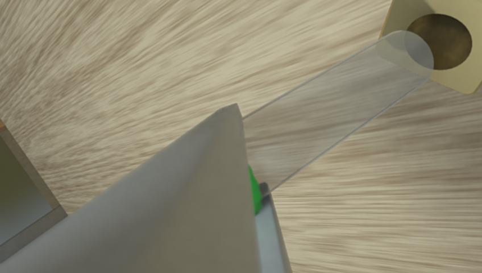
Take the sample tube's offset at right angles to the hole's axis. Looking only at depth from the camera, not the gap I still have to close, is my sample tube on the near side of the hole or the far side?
It's on the far side.
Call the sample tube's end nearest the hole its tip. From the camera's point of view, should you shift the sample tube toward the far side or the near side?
The near side
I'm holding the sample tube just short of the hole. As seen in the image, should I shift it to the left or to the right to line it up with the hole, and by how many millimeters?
To the right, 7.3 mm
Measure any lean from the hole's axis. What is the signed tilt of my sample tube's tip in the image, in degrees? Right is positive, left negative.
14°
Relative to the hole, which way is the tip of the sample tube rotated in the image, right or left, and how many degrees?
Right, 14 degrees
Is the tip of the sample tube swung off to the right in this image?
Yes.
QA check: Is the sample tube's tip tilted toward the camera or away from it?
The tip is tilted 2° away from the camera.
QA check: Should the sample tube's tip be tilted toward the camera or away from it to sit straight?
The tip should be tilted 2° toward the camera.
